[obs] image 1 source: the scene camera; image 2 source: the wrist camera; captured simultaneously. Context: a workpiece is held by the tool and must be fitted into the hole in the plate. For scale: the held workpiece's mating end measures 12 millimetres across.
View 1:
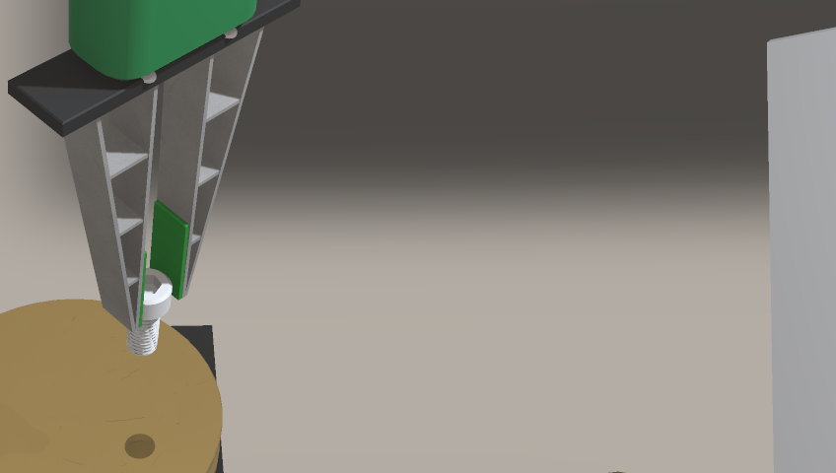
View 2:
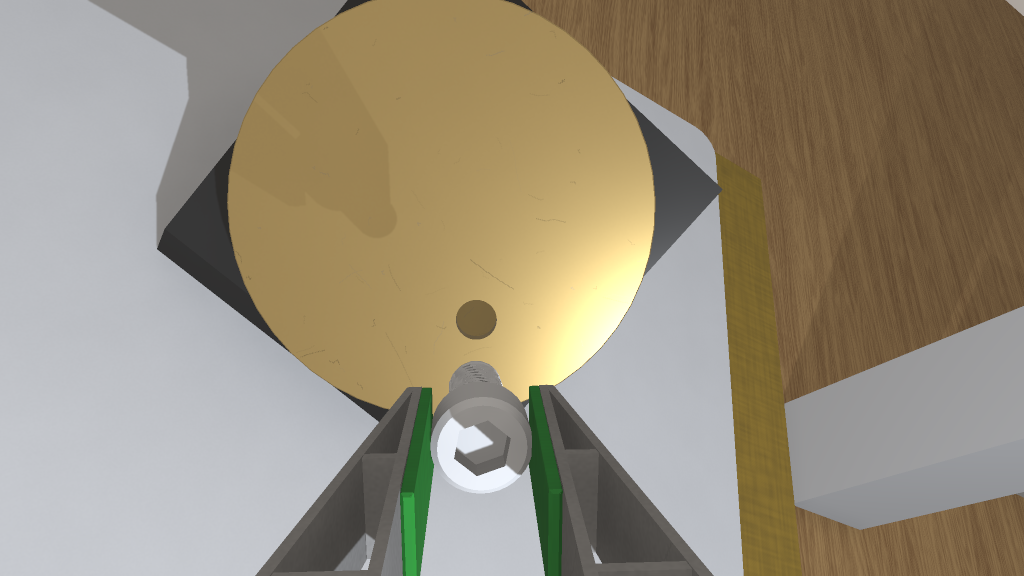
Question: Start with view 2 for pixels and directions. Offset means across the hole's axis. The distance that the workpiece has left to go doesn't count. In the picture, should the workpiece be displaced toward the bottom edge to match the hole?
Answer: Yes

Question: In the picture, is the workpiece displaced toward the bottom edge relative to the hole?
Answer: No

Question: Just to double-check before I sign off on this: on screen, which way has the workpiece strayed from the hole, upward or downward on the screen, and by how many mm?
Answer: Upward, 1 mm

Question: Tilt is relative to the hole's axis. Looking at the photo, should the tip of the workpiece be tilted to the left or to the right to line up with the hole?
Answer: To the right.
